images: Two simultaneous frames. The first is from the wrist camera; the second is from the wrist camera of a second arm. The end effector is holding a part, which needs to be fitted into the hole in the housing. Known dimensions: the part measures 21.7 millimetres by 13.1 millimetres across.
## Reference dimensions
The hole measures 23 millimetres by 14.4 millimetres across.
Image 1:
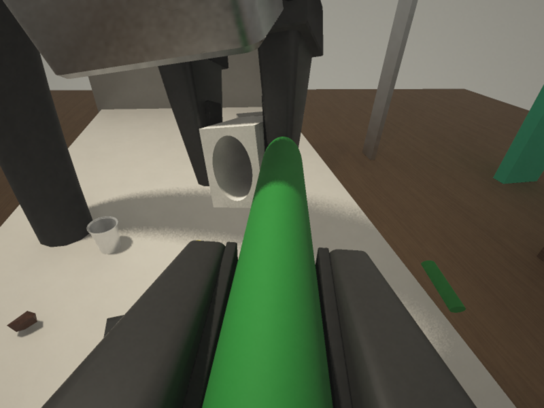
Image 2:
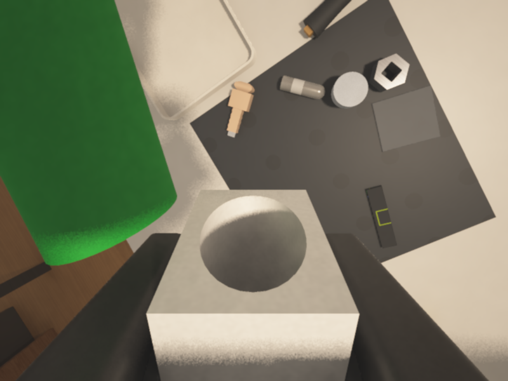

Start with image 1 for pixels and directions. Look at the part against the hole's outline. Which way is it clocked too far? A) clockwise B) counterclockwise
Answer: A
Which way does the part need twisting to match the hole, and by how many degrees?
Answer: Counterclockwise, 9°
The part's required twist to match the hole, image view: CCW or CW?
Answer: CCW
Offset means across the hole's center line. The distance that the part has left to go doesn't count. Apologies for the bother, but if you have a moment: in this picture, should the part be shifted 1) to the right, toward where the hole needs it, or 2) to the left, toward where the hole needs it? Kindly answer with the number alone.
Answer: 2
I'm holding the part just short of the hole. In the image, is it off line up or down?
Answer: up
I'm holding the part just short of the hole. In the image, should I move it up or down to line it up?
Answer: down
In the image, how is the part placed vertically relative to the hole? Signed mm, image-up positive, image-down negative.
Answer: +1.6 mm
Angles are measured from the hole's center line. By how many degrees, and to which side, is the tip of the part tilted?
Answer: 13° to the left
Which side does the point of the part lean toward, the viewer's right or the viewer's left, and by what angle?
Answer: The viewer's left, 13°
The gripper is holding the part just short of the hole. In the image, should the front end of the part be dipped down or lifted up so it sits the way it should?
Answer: down
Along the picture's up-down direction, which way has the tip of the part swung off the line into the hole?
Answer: Upward
